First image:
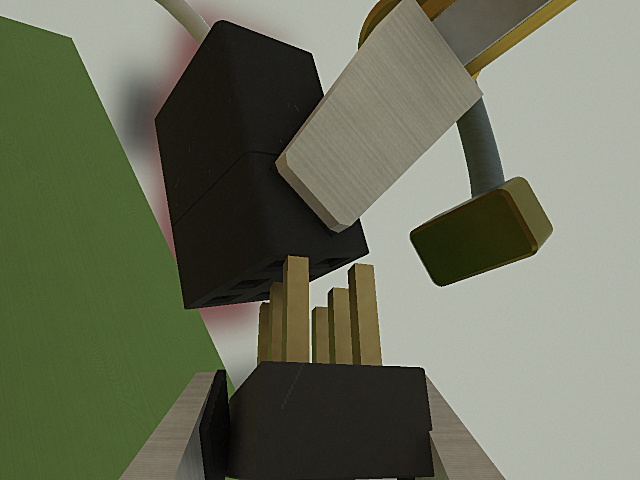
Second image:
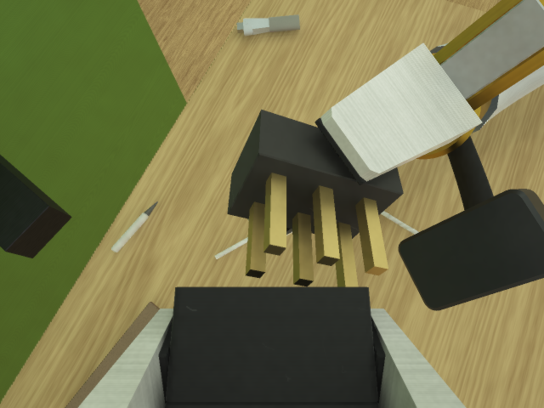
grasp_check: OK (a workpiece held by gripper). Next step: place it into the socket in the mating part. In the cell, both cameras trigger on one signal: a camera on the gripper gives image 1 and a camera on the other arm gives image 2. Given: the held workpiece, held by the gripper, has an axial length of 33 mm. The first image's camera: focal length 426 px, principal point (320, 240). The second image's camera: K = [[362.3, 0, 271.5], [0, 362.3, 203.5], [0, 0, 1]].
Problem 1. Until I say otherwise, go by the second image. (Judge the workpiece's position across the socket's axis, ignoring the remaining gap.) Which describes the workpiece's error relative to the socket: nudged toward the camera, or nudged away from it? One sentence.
It's nudged toward the camera.
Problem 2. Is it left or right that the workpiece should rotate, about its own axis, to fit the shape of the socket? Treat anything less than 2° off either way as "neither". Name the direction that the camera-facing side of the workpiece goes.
left
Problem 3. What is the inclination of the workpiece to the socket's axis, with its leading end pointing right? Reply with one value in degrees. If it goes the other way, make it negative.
0
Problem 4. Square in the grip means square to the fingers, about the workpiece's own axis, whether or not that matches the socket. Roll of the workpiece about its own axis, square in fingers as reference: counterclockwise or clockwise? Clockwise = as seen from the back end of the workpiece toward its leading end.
clockwise
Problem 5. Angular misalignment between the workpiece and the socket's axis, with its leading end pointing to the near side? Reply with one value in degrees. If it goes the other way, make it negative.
17
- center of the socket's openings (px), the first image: (272, 282)
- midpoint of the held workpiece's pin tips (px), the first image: (310, 288)
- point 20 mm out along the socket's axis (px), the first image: (293, 376)
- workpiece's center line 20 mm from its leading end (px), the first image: (311, 393)
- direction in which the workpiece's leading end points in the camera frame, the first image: [-0.02, -0.89, 0.46]
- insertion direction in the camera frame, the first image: [-0.24, -0.93, 0.27]
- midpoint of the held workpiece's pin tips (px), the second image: (315, 272)
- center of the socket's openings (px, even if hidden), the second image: (271, 292)
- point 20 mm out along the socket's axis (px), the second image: (271, 207)
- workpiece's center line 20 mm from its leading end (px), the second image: (311, 200)
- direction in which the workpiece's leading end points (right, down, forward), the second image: [-0.02, 0.81, -0.59]
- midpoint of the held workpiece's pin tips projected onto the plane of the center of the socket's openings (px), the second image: (315, 292)
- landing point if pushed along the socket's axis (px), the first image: (305, 268)
